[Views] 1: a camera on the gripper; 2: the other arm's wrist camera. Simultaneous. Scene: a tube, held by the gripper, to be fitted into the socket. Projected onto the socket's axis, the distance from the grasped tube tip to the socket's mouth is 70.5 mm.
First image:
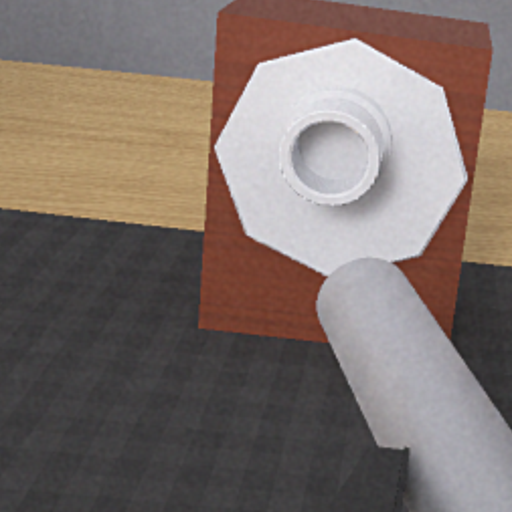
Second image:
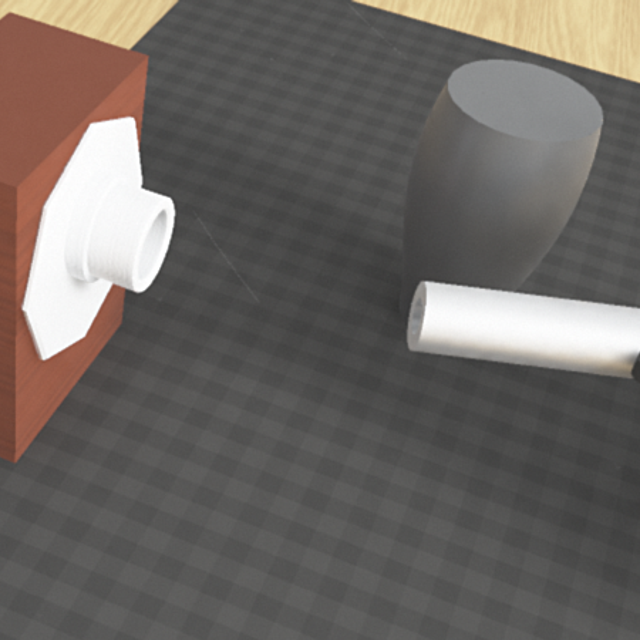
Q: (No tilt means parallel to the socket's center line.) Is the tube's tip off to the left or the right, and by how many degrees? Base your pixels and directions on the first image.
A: The left, 18.9°
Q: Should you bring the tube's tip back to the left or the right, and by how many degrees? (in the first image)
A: The right, 18.9°
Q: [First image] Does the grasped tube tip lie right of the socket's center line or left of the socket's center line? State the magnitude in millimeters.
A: Right, 16 mm
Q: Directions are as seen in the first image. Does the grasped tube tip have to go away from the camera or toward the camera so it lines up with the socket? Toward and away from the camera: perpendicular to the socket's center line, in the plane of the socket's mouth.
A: Toward
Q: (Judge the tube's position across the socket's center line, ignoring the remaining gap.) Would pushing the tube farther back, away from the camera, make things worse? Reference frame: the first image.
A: Yes
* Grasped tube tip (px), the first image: [363, 300]
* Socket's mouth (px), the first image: [329, 159]
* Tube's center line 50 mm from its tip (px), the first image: [447, 445]
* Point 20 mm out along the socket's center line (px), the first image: [319, 184]
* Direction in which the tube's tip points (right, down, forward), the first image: [-0.36, -0.33, 0.87]
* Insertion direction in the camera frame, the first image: [-0.03, -0.32, 0.95]
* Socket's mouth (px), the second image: [154, 246]
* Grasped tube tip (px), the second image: [416, 316]
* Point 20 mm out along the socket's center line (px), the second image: [223, 270]
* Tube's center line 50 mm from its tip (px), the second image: [603, 339]
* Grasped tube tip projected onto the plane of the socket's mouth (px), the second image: [175, 231]
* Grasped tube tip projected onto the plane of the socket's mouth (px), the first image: [387, 184]
